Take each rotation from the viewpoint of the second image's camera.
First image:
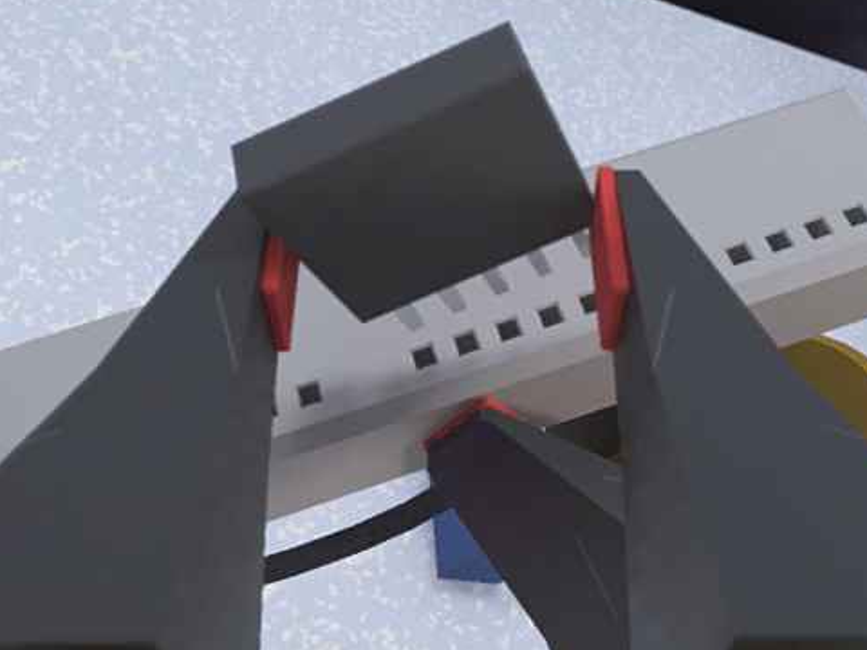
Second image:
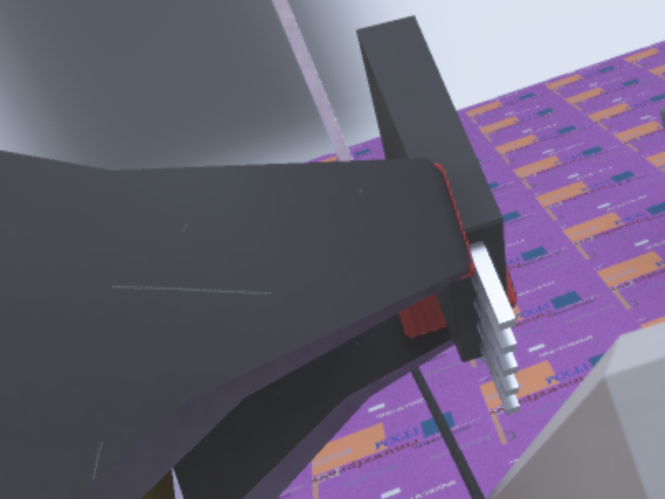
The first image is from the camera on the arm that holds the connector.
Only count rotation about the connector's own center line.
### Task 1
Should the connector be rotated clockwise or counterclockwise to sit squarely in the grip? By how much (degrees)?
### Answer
counterclockwise, 15 deg
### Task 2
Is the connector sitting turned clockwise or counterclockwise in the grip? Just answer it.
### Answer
clockwise
